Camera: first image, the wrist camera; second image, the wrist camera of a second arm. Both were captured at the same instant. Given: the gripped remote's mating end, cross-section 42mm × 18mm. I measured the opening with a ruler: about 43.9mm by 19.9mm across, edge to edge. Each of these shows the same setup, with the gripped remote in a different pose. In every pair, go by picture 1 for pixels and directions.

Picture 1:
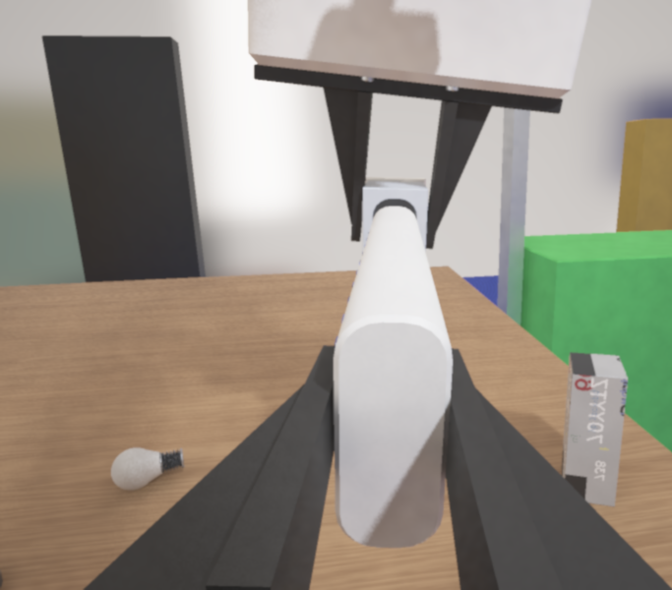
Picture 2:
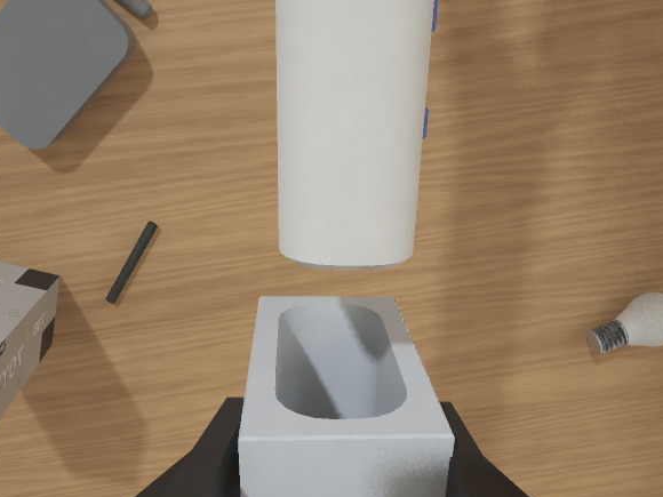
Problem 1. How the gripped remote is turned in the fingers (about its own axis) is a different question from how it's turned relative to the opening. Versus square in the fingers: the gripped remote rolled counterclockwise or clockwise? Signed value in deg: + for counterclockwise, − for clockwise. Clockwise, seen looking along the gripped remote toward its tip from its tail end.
0
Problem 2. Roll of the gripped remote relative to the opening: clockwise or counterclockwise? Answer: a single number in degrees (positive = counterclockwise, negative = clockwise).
0
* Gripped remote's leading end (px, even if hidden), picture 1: [393, 257]
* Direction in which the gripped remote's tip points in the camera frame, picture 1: [0.00, -0.29, 0.96]

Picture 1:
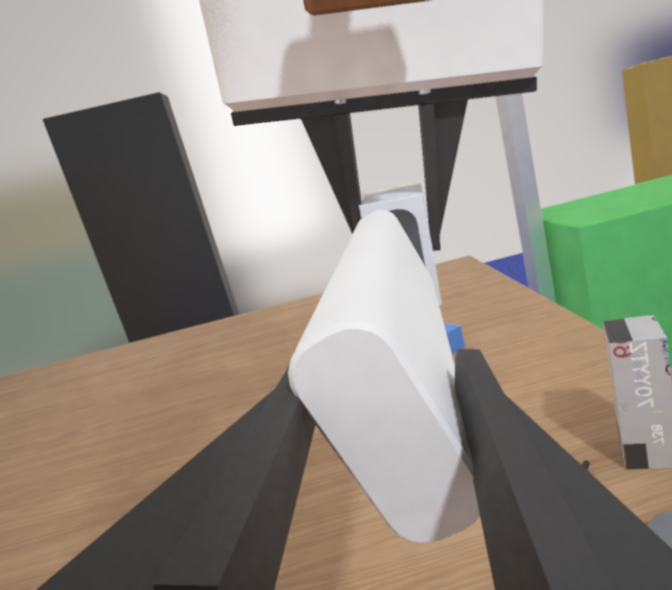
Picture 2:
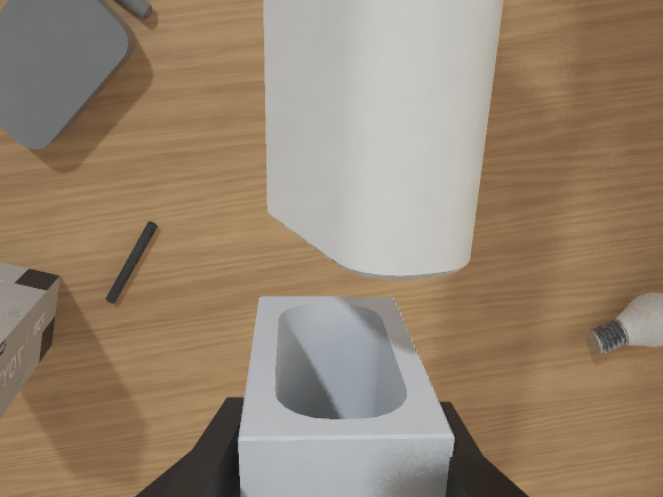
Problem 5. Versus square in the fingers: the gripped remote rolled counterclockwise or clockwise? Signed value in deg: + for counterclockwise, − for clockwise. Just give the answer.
32
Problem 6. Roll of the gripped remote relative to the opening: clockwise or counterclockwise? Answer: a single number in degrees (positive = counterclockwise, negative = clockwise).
20
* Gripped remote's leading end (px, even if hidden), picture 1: [395, 258]
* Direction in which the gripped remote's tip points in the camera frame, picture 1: [0.01, -0.28, 0.96]
